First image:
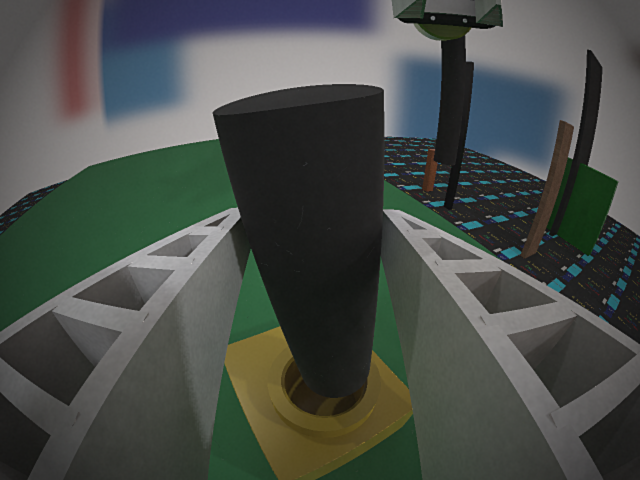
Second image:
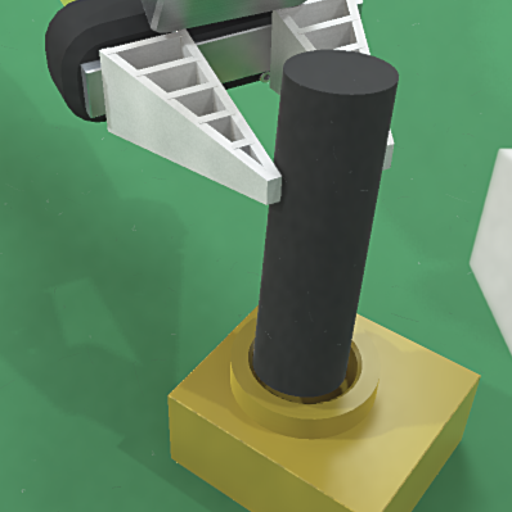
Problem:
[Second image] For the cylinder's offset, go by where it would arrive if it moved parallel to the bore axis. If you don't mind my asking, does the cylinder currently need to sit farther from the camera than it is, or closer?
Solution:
farther
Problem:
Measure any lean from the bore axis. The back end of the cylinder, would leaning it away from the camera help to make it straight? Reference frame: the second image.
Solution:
No
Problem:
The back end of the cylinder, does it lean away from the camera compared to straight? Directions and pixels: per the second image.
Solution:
Yes
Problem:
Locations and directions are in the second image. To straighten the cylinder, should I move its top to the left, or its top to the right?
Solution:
Top to the left
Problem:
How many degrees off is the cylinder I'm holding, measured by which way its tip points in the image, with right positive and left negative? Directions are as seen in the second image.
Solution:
-2°
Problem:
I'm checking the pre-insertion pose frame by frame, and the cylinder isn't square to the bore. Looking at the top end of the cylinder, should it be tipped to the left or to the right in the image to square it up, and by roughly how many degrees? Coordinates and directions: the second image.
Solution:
To the left, about 2°
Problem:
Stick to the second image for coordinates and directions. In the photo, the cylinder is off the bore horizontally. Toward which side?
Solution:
The left side
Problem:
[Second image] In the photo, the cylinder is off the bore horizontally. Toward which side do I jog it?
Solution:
The right side
